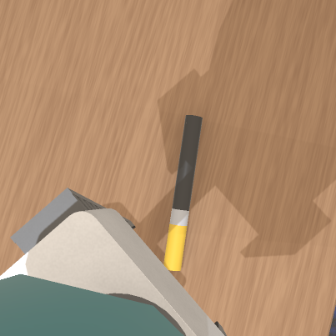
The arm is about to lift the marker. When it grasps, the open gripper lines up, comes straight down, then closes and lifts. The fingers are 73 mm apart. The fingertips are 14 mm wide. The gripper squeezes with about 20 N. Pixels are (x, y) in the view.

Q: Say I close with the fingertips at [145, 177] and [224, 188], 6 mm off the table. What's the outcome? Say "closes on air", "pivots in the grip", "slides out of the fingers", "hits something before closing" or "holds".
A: holds
